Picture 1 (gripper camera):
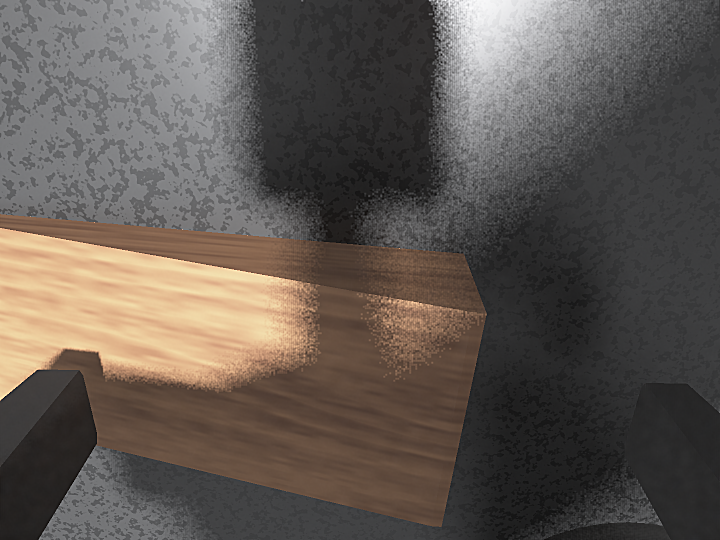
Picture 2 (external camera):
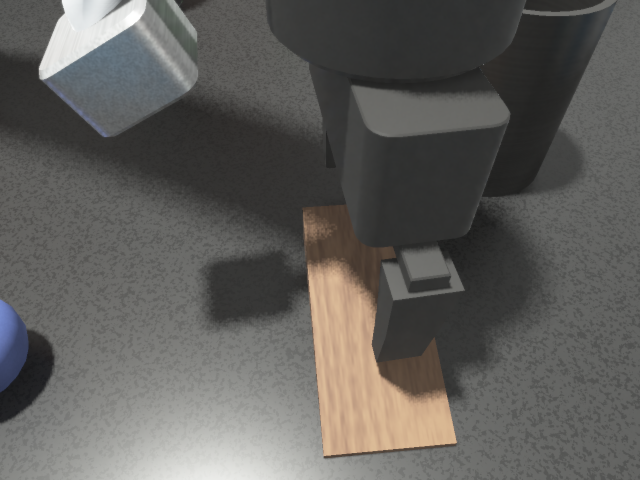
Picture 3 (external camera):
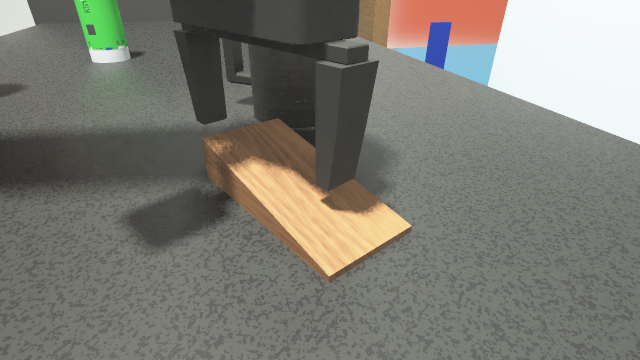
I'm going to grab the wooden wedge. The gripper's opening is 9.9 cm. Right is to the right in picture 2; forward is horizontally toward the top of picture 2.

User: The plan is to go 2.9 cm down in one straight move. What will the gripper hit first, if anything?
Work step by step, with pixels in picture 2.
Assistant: Path of the gripper's tip: (364, 241) to (359, 279)
Height above the table: 1.7 cm to -1.1 cm
After 0.9 cm, a finger hits the wooden wedge at (407, 350).
Answer: The wooden wedge
